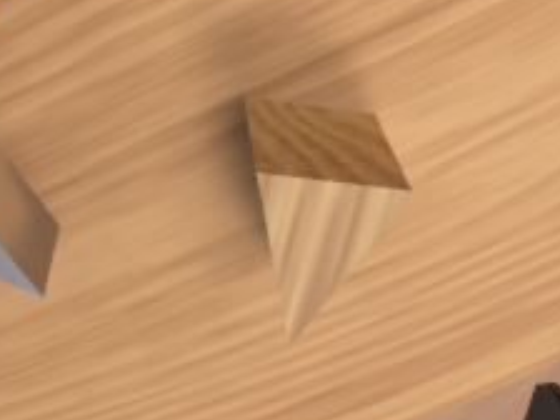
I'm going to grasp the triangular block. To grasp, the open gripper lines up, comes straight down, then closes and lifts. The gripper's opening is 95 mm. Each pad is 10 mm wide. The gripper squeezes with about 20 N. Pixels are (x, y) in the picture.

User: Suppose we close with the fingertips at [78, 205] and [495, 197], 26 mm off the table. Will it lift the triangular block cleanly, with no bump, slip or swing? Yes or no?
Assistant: Yes
